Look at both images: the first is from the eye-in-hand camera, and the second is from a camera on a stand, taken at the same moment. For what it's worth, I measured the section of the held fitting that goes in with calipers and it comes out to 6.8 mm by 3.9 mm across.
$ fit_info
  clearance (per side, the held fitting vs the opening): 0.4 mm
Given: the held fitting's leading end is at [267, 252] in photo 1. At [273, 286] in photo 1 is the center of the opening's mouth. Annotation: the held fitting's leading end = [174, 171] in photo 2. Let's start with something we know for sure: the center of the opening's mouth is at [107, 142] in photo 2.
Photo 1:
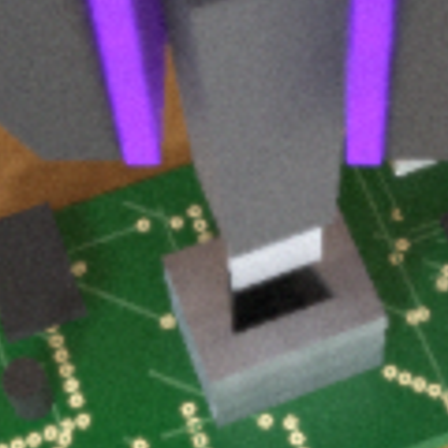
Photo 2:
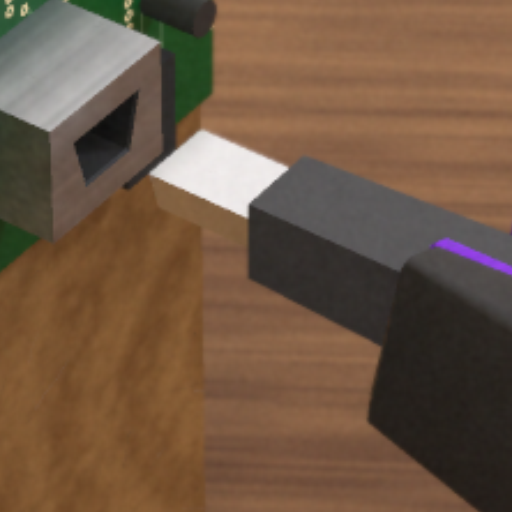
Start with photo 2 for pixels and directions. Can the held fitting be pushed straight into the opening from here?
Yes. It's lined up and straight, so guide it straight in.
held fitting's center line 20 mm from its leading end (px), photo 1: [259, 122]
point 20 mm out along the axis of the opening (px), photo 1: [266, 168]
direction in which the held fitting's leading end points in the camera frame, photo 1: [0.00, 0.52, 0.85]
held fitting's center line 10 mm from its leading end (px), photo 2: [281, 218]
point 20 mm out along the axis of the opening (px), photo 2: [320, 237]
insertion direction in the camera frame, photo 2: [-0.77, -0.32, 0.55]
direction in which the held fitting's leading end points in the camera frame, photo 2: [-0.77, -0.32, 0.55]
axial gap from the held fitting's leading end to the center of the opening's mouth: 0.63 cm
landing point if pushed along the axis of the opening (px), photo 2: [109, 141]
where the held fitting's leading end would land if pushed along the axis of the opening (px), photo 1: [269, 286]
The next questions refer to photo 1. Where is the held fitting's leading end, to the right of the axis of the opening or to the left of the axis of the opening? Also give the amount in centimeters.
0.03 cm left
